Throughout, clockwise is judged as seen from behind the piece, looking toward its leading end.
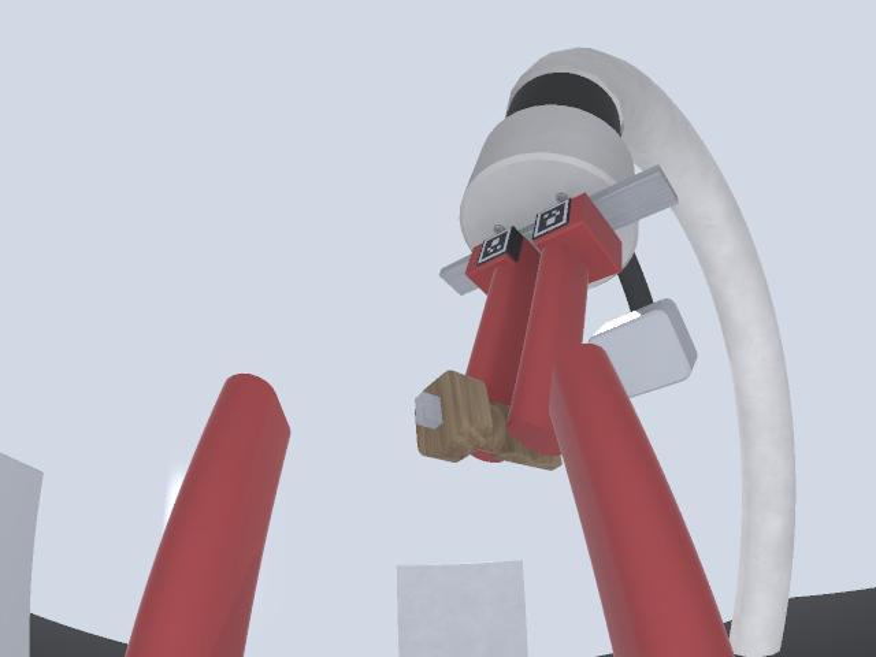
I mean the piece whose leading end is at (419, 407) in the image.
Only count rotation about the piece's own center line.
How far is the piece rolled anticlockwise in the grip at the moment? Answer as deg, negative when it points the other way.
-18
